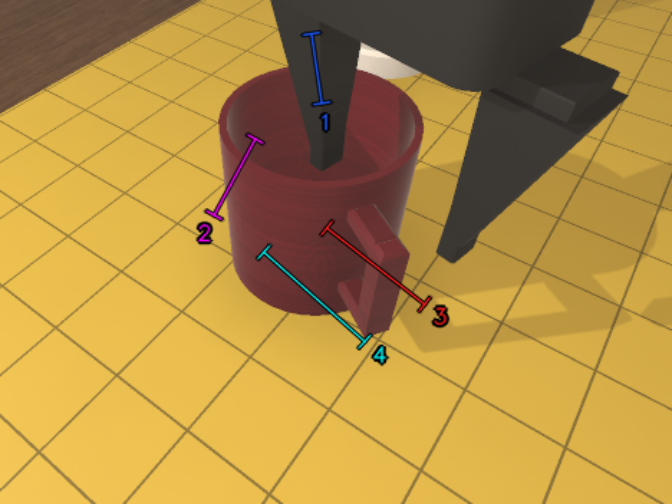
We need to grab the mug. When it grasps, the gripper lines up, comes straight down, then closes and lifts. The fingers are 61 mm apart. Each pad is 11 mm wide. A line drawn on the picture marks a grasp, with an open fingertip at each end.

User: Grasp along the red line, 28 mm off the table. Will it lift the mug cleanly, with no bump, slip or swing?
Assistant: Yes.
